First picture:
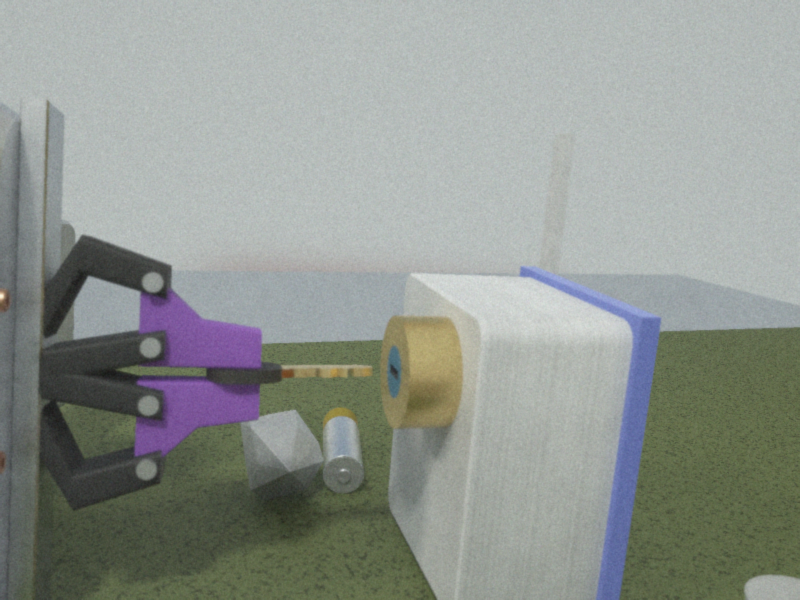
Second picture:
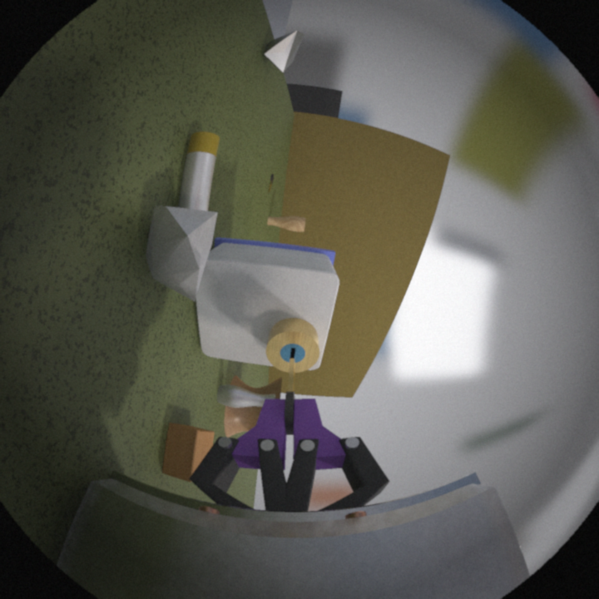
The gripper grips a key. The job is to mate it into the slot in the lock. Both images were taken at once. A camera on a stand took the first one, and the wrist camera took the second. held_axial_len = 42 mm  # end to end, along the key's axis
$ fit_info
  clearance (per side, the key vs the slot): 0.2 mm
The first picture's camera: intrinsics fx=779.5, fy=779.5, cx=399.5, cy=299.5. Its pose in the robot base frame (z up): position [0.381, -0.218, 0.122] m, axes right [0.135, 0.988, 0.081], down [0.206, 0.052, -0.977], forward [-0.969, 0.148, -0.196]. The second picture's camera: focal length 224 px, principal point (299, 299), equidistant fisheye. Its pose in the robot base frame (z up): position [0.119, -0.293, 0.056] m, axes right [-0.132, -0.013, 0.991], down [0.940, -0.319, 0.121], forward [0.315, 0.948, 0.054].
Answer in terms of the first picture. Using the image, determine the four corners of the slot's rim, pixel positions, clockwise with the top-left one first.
(390, 362), (398, 371), (397, 381), (389, 371)

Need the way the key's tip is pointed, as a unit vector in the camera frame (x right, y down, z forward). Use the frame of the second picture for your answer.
[0.00, -0.50, 0.87]

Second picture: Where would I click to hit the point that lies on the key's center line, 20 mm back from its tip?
(291, 389)

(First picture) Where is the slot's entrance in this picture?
(394, 371)

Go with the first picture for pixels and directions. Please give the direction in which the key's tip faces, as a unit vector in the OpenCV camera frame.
[0.94, 0.02, 0.34]

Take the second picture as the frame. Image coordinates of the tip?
(292, 359)

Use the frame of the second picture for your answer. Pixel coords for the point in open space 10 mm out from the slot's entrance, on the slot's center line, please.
(292, 365)

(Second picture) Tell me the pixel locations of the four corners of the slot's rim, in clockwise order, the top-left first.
(291, 347), (296, 348), (294, 359), (289, 358)

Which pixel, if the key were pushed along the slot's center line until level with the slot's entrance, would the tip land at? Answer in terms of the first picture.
(393, 370)

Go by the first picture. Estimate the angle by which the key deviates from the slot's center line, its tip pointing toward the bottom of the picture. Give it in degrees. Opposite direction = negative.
-1

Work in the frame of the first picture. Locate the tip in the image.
(371, 370)

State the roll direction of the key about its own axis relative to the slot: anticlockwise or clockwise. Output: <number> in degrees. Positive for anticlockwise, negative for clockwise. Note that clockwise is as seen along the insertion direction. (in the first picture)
9

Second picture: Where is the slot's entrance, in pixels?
(292, 353)

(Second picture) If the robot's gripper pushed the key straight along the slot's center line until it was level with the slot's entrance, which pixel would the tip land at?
(292, 352)

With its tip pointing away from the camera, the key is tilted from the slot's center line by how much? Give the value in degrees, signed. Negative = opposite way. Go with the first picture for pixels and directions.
4

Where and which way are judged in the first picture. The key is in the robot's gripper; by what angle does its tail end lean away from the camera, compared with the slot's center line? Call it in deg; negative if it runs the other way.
-4

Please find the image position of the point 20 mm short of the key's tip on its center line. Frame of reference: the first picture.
(296, 371)
